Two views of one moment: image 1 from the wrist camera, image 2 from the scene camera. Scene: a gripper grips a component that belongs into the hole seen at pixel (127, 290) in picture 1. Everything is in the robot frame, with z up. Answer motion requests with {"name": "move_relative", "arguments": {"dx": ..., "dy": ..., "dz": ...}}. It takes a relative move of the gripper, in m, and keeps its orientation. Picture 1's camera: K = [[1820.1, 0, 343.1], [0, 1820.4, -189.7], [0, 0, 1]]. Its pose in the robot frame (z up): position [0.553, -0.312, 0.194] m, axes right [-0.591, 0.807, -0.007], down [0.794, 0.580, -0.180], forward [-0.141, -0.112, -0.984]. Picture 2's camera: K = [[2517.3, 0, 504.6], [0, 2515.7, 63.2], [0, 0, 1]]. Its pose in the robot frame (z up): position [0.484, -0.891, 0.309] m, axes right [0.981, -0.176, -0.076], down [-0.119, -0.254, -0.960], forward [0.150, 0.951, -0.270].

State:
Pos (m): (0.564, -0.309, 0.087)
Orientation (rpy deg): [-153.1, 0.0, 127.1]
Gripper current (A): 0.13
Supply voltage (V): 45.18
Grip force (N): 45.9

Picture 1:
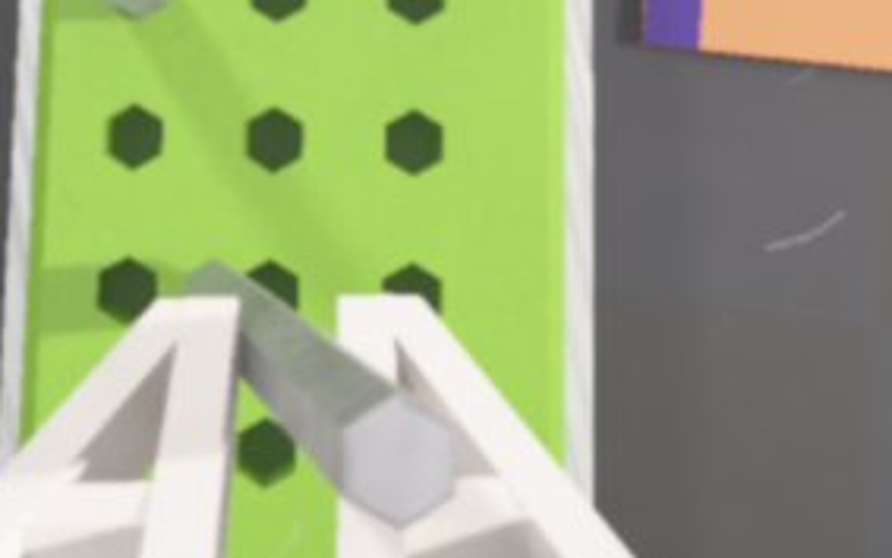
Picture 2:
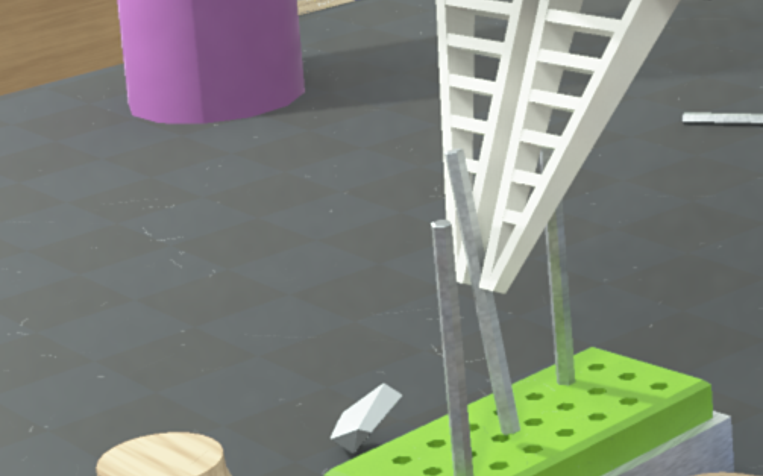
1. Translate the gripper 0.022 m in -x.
{"name": "move_relative", "arguments": {"dx": -0.022, "dy": 0.000, "dz": 0.000}}

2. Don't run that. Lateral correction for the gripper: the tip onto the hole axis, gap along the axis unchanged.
{"name": "move_relative", "arguments": {"dx": 0.004, "dy": -0.005, "dz": 0.000}}
